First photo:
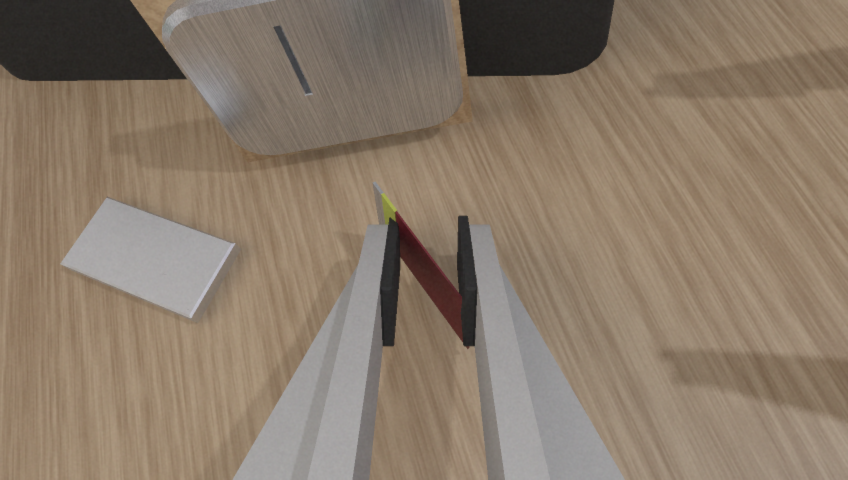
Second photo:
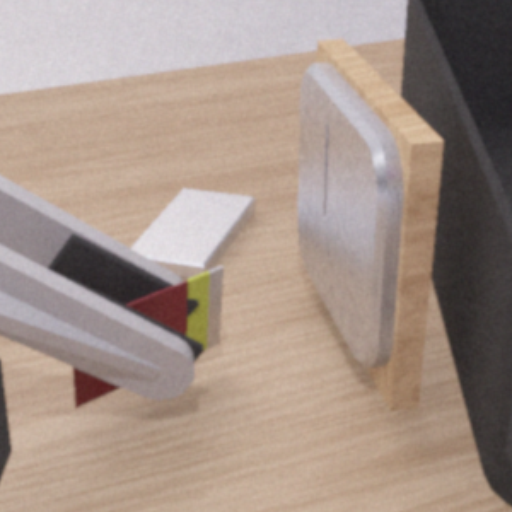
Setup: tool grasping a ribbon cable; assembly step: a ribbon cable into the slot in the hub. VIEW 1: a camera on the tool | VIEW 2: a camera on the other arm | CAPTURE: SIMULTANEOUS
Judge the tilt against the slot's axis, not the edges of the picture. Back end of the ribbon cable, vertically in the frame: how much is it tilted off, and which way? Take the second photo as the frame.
13°, down

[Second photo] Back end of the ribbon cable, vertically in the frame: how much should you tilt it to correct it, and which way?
13°, up

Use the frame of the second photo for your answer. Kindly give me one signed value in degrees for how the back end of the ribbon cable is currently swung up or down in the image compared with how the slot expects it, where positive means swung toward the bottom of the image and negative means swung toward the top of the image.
+13°

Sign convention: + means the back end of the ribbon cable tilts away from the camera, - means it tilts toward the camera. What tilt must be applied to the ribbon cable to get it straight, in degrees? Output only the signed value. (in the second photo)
+24

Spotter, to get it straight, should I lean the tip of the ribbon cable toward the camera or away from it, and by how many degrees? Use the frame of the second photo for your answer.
Toward the camera, 24°

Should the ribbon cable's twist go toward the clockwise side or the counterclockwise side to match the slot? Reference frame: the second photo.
counterclockwise

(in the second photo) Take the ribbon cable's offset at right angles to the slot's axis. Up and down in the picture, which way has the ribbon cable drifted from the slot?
Down
